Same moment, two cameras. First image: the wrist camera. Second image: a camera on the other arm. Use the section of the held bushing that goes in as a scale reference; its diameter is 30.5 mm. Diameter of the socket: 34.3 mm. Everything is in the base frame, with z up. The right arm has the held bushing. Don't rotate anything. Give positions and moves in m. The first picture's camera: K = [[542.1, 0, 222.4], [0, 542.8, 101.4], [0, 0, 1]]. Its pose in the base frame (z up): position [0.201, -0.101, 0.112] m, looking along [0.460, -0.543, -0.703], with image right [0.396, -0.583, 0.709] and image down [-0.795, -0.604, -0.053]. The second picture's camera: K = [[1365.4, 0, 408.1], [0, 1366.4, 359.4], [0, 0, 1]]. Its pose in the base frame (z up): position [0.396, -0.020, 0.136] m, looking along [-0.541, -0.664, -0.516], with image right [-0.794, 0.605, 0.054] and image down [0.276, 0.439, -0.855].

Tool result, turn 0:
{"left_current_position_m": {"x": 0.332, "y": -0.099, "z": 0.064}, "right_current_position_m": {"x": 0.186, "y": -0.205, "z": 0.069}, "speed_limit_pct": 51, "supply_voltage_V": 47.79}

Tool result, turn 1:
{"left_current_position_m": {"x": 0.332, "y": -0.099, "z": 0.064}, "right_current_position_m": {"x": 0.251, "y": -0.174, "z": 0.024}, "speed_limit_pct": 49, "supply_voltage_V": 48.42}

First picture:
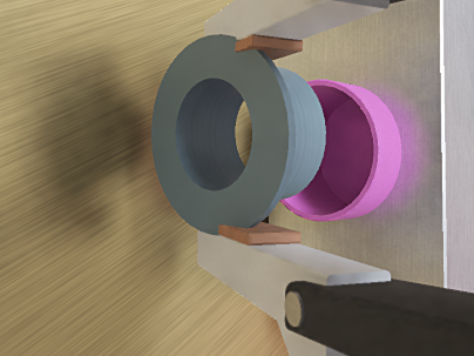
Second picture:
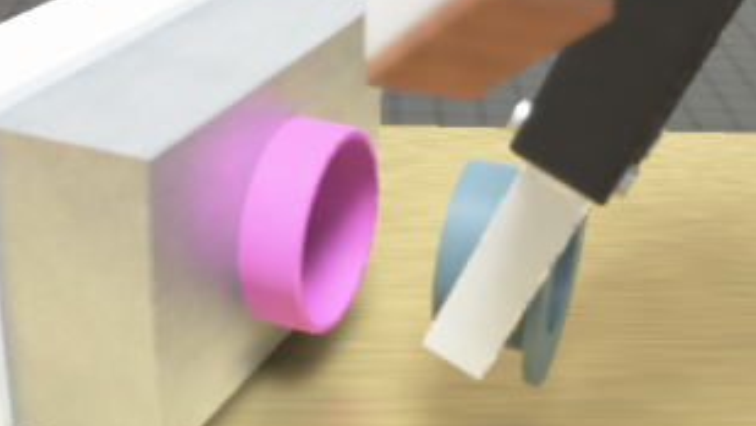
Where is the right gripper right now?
{"x": 0.251, "y": -0.174, "z": 0.024}

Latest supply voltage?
48.42 V

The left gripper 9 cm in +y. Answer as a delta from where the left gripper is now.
{"x": 0.000, "y": 0.090, "z": 0.000}

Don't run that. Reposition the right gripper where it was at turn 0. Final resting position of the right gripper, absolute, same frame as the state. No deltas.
{"x": 0.186, "y": -0.205, "z": 0.069}
